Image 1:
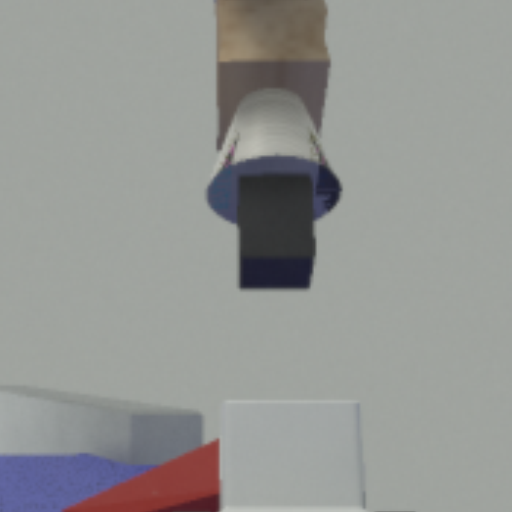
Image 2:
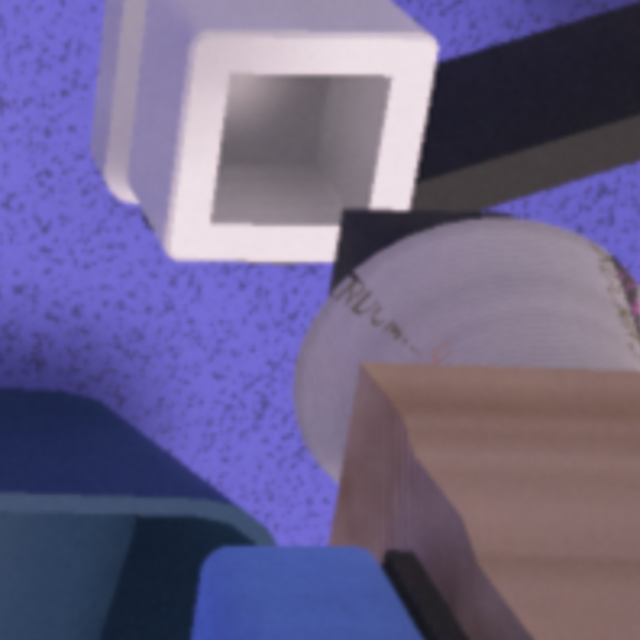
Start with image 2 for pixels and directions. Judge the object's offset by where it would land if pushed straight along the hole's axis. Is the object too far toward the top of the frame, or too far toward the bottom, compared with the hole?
Too far toward the bottom
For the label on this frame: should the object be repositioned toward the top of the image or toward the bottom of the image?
Top
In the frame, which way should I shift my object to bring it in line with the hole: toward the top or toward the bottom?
top
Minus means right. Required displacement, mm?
1.2 mm
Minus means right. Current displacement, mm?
-1.2 mm
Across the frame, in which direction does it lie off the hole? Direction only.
right
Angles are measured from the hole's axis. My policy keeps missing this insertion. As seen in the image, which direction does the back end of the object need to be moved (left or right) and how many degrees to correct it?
Right, 3 degrees
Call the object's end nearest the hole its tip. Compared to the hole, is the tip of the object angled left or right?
Right.
